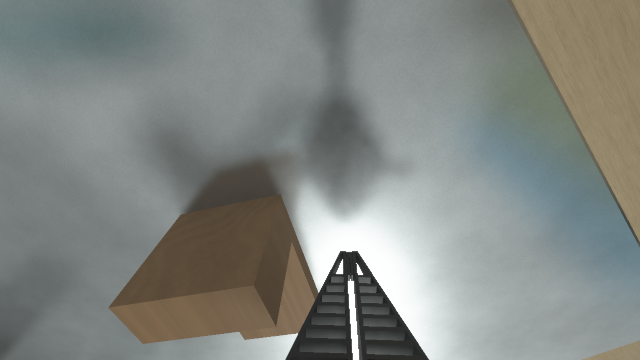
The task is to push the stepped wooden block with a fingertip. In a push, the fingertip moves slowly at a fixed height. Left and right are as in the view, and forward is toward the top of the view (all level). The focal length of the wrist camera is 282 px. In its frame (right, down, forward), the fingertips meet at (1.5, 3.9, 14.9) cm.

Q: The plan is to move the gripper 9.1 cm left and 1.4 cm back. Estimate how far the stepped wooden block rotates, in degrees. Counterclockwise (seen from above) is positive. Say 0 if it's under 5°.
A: 0

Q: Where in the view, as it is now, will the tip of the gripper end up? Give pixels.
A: (185, 269)
